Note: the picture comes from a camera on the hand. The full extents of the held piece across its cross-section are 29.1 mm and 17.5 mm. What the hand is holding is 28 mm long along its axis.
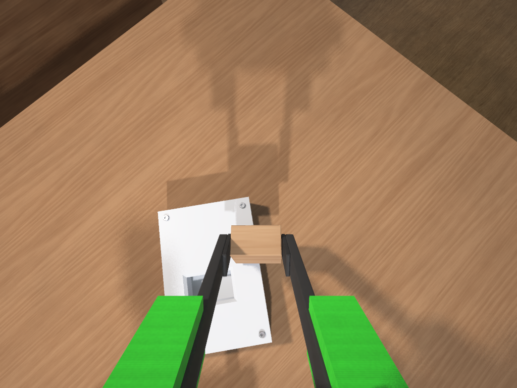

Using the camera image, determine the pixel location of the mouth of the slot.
(209, 288)

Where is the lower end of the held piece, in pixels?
(258, 250)

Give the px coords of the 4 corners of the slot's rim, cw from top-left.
(185, 277), (230, 270), (233, 298), (188, 306)

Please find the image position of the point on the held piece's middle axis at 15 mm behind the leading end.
(257, 244)

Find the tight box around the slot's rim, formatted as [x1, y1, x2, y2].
[185, 270, 233, 306]

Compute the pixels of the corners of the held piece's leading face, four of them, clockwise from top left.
(237, 237), (280, 236), (280, 263), (236, 263)

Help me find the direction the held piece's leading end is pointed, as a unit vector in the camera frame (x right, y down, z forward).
[0.05, 0.39, 0.92]

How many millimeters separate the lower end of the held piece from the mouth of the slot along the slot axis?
Hard to tell when looking along the axis: roughly 0 to 12 mm. A side view would help.

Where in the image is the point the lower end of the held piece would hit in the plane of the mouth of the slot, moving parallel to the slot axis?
(258, 250)

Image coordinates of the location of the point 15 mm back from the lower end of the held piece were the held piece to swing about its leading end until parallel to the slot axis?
(258, 248)

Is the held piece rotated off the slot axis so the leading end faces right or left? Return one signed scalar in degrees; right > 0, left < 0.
2

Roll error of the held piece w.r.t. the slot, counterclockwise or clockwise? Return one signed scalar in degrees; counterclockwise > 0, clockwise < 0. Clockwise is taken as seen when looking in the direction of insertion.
-10

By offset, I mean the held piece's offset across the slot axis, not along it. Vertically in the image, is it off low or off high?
High

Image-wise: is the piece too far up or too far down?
Too far up

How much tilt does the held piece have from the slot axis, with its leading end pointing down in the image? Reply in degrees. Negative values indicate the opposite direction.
9

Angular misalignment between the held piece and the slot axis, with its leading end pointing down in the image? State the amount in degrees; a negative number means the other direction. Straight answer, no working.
9
